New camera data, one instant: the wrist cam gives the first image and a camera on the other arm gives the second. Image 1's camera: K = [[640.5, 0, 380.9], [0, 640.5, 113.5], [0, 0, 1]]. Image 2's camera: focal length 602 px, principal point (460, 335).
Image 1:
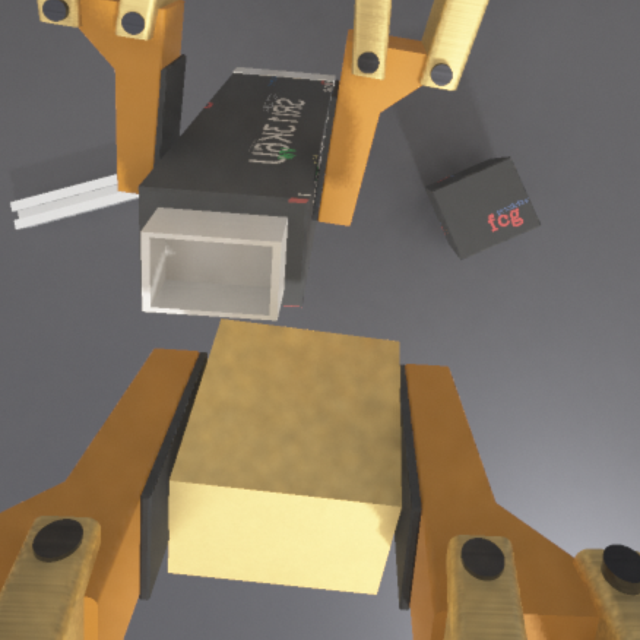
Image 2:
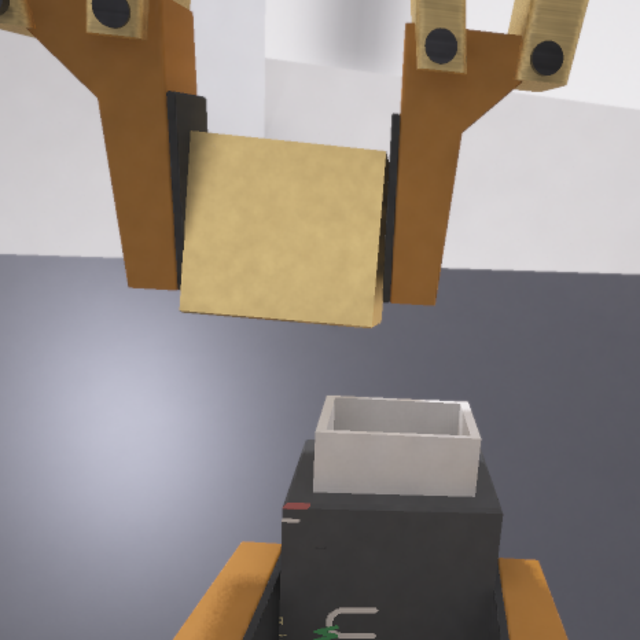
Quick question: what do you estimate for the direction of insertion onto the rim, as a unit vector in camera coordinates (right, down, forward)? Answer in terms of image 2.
[-0.09, 0.97, 0.22]

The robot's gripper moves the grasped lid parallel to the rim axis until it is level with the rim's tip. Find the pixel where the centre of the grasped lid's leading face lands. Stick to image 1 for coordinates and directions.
(311, 324)

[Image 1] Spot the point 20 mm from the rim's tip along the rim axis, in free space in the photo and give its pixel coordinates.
(180, 347)

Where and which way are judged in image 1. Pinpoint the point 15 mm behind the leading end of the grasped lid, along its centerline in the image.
(292, 454)

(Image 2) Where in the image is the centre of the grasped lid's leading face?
(291, 318)

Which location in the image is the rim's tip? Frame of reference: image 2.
(399, 415)

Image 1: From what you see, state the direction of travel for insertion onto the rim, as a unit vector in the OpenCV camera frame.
[-0.02, -0.30, 0.95]

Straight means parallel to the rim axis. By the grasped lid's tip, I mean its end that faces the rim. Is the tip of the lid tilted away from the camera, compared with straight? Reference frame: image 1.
No

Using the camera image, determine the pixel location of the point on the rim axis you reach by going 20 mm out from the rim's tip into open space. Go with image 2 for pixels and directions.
(407, 296)

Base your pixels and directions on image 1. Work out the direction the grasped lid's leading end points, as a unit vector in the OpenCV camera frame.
[0.02, -0.46, 0.89]

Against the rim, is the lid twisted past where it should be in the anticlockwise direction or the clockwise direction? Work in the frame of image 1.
clockwise

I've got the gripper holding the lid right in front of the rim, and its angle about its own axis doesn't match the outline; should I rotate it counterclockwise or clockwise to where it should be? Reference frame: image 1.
Rotate it 4° counterclockwise.

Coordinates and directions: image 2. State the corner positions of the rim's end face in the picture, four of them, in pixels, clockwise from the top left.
(326, 395), (468, 402), (481, 438), (315, 432)

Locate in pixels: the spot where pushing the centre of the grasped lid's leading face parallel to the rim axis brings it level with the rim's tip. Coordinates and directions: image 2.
(289, 392)

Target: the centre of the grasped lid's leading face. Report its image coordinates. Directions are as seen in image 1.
(304, 372)

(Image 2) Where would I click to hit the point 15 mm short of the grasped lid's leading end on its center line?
(297, 230)

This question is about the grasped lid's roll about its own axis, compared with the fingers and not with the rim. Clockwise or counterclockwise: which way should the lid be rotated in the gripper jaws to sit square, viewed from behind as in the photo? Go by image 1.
Counterclockwise

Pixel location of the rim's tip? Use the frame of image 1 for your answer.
(210, 277)

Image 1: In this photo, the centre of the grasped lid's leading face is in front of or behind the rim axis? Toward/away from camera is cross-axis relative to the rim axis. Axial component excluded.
behind
